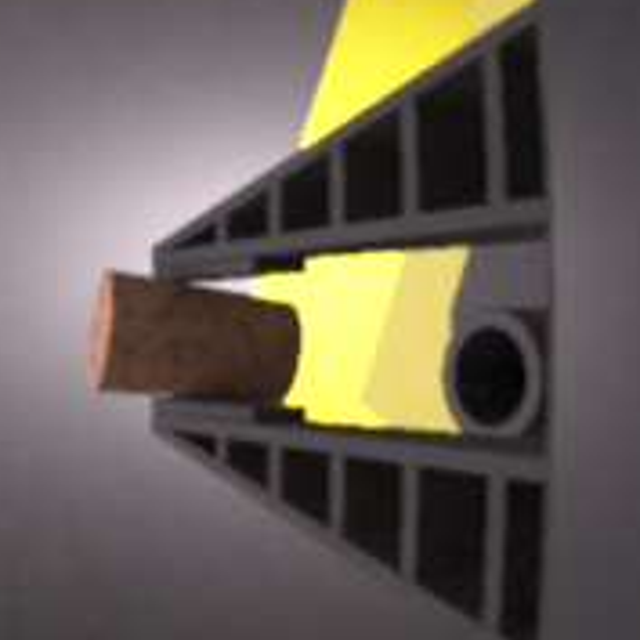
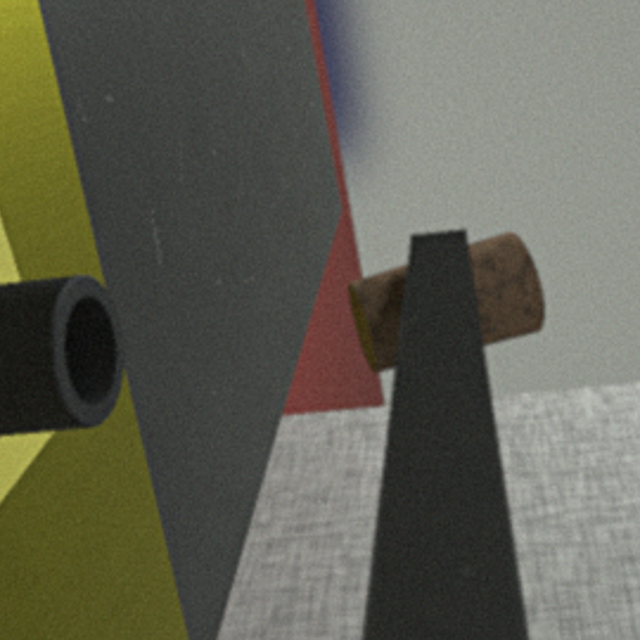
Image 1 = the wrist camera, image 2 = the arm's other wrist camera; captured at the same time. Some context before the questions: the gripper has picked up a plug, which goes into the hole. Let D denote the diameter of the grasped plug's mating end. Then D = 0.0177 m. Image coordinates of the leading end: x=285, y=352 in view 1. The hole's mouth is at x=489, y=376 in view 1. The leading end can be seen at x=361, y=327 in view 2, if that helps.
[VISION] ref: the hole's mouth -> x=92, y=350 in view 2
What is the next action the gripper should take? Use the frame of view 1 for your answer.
Tilt the plug's rear end 7.1° down in the image and 18.2° toward the camera, pivoting on its leading end. Move the plug 4.8 mm down in the image and 2.6 mm toward the camera. Then guide it straight in.
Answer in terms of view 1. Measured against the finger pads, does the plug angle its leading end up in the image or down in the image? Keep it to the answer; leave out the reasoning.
down
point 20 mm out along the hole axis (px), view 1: x=411, y=379
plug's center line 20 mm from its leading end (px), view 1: x=163, y=337
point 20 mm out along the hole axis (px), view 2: x=207, y=338
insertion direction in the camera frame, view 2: [-0.99, 0.11, 0.07]
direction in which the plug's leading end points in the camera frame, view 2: [-0.94, 0.25, -0.23]
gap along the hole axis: 45.1 mm
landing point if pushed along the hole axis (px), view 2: x=107, y=353
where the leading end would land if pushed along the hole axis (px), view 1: x=478, y=350
